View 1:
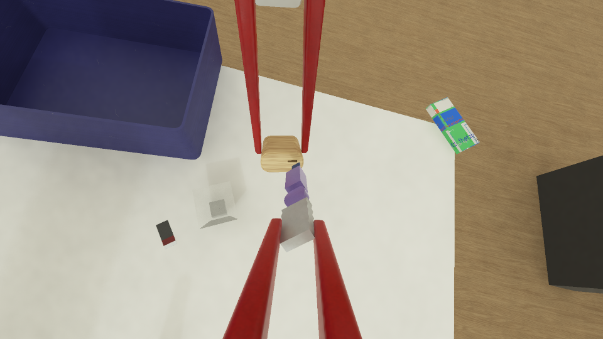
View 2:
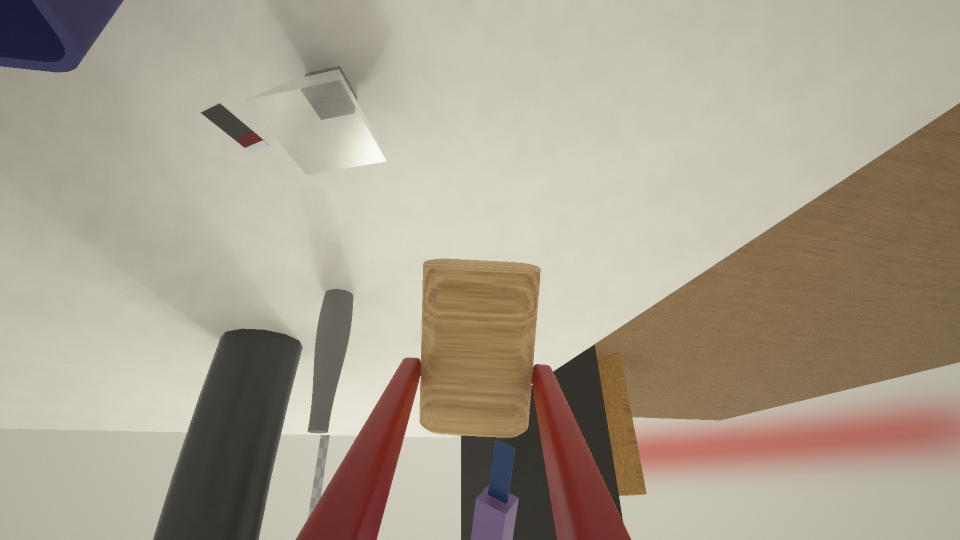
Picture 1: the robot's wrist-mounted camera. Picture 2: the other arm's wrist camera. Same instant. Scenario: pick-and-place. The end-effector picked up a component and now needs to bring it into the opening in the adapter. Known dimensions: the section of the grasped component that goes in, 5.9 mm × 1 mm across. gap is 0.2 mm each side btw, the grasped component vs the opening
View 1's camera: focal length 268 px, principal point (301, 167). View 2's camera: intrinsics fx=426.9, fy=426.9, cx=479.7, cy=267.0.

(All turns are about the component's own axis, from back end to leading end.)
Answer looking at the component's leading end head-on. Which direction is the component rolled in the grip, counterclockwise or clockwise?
clockwise
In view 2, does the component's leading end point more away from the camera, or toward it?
toward
